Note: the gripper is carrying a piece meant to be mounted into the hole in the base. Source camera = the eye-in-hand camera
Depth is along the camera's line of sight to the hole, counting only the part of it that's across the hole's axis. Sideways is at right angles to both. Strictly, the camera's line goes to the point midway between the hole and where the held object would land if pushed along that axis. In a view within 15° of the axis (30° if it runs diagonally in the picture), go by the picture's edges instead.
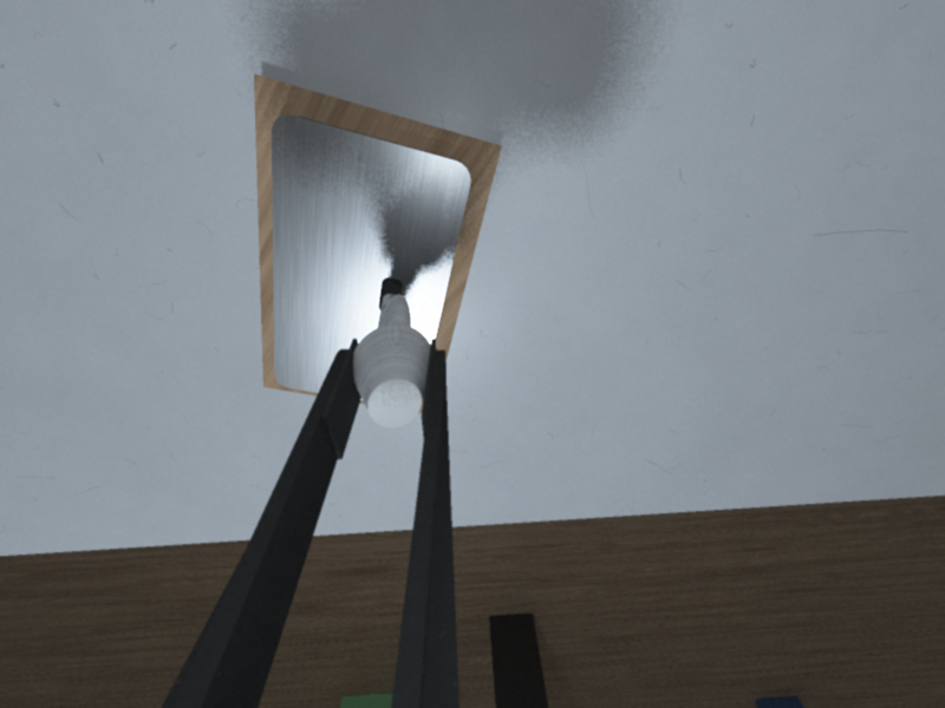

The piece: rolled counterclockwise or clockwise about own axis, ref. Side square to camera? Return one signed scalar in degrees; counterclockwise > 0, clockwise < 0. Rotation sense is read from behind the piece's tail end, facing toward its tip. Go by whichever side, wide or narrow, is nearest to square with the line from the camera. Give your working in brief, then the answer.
Across its tip, its midline runs from (380, 310) to (401, 314)
Square to the camera, that would run from (380, 313) to (401, 312)
So it's rolled about 13° clockwise
Answer: -13

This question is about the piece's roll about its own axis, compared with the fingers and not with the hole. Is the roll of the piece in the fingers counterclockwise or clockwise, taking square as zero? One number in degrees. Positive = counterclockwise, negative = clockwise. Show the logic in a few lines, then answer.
Across its tip, its midline runs from (380, 310) to (401, 314)
Square in the fingers, that would run from (380, 313) to (401, 312)
So it's rolled about 16° clockwise
Answer: -16

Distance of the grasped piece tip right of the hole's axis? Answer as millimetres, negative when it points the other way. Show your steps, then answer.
Tip at (391, 312), hole at (390, 296)
Gap along the axis ≈ 16.1 mm
Pushed straight in, it lands at (396, 297)
Its miss has a component of 6.1 px right
Scale that way ≈ 2.38 px/mm
Offset = 6.1 / 2.38 = 2.6 mm
Answer: 2.6

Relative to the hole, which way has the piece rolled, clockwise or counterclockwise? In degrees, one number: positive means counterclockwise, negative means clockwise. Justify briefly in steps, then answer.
Across its tip, its midline runs from (380, 310) to (401, 314)
Matched to the hole, that would run from (380, 311) to (401, 314)
So it's rolled about 2° clockwise
Answer: -2

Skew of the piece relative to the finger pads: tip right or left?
Left

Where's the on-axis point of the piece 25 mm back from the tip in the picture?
(392, 345)

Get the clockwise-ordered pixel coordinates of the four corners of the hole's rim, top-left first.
(382, 275), (403, 280), (397, 315), (377, 311)

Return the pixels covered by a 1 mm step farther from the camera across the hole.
2.1

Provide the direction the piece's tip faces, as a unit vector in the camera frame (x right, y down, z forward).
[-0.19, -0.53, 0.83]

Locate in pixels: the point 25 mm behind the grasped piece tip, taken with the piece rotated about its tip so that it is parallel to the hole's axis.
(380, 343)
